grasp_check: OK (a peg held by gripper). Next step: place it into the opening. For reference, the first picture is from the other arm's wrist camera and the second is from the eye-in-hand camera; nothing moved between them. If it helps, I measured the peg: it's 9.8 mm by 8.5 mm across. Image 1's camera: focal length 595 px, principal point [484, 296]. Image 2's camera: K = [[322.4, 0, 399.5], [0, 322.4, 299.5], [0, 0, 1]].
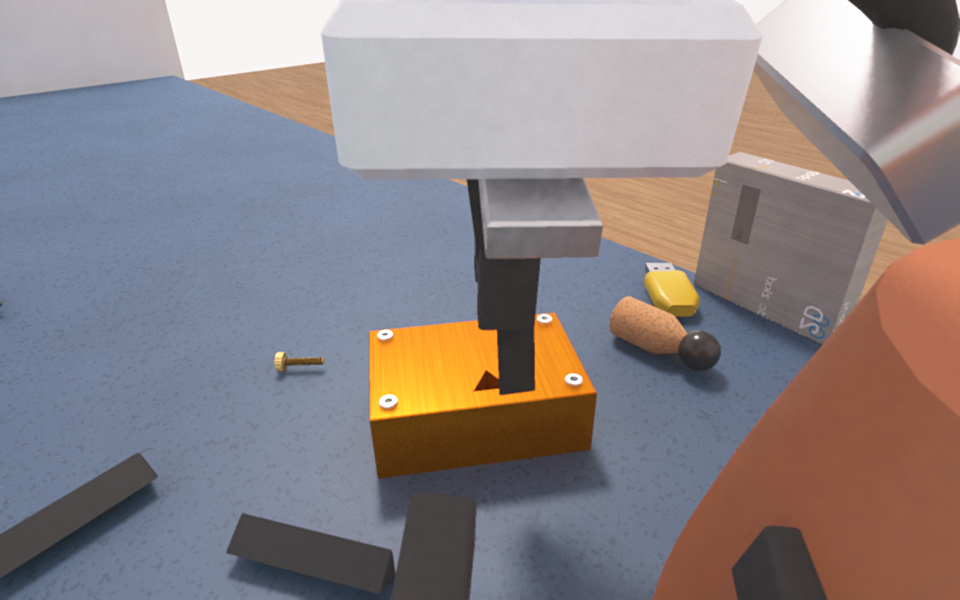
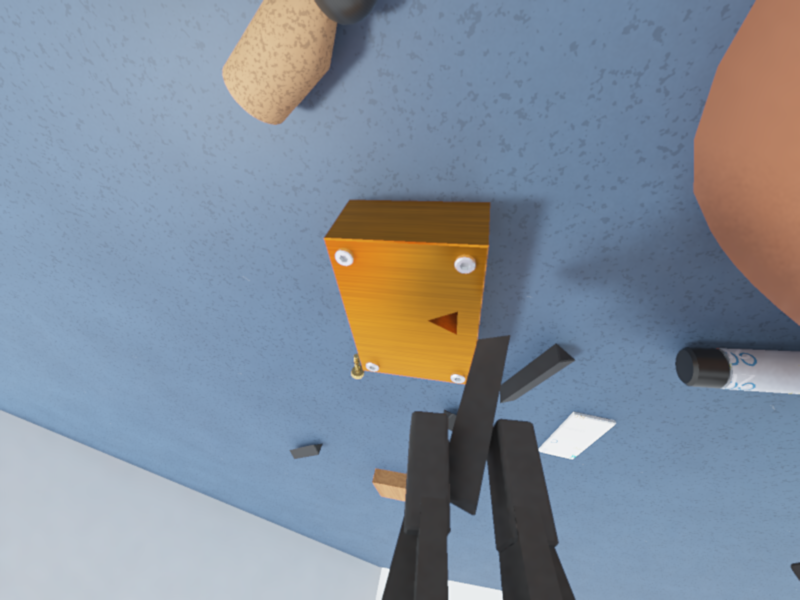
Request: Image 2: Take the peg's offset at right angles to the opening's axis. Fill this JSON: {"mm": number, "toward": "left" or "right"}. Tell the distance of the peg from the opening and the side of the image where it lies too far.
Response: {"mm": 15, "toward": "right"}

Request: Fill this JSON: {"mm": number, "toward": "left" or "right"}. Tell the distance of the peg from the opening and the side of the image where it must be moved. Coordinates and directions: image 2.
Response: {"mm": 15, "toward": "left"}

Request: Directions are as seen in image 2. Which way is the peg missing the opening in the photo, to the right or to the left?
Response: It's missing it to the right.

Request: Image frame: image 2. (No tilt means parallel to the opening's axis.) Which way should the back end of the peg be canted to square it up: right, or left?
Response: It should be canted right.

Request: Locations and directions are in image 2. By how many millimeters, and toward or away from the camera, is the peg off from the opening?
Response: 4 mm toward the camera.

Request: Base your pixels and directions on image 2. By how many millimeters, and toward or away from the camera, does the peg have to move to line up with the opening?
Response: 4 mm away from the camera.

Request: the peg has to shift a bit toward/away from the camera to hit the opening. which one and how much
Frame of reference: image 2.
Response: away, 4 mm
